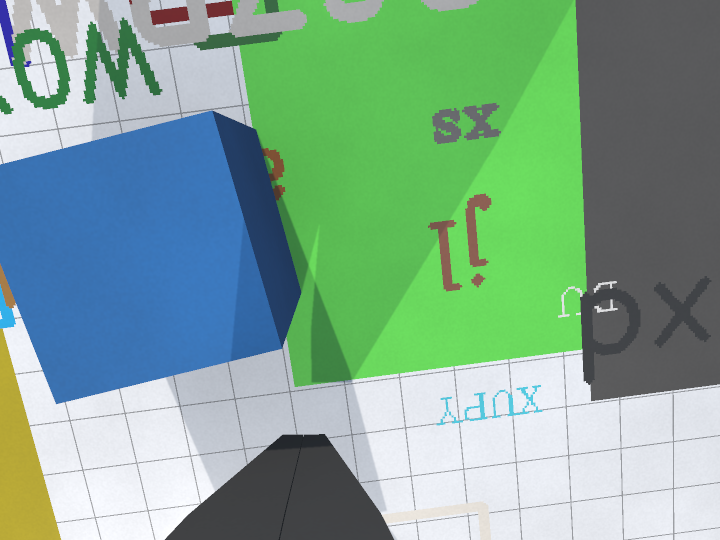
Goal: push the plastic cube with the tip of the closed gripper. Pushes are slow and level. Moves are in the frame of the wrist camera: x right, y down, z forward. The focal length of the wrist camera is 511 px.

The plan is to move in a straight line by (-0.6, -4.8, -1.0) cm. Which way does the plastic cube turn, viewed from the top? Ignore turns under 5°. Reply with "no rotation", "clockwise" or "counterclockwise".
counterclockwise

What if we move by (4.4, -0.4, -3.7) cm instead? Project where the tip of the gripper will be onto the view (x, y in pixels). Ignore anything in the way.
(521, 510)

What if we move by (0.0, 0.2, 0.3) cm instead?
(305, 463)

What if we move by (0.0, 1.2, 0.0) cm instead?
(304, 506)

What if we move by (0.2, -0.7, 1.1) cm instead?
(316, 418)

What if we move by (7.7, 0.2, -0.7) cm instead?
(616, 477)
